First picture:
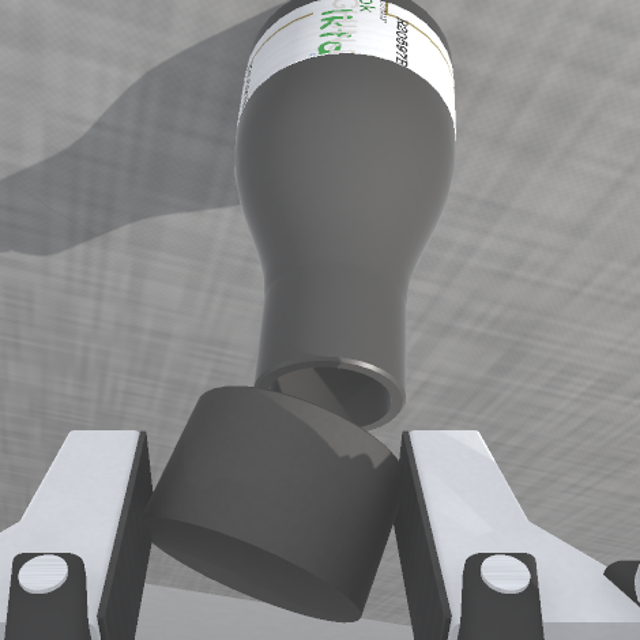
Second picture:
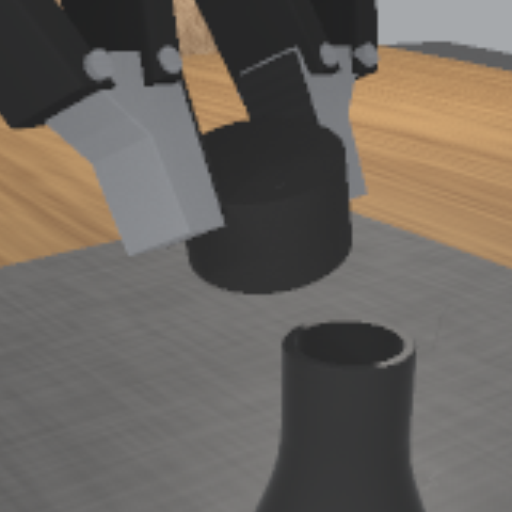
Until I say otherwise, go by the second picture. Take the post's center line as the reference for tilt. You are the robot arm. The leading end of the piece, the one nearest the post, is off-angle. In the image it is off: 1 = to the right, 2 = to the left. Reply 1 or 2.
1

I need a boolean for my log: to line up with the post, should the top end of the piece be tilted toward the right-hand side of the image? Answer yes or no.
yes

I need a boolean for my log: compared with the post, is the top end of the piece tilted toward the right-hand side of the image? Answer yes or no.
no

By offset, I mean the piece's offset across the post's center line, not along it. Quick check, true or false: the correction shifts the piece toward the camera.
True

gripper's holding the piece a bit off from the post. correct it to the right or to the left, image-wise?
to the right

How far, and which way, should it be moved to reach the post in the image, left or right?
15 mm right

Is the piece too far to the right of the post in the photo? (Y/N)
N

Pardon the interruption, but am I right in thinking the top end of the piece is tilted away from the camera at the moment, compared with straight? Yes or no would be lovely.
No

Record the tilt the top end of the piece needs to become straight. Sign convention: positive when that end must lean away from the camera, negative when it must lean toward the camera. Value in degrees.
16°

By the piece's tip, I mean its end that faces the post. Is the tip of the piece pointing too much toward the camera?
No
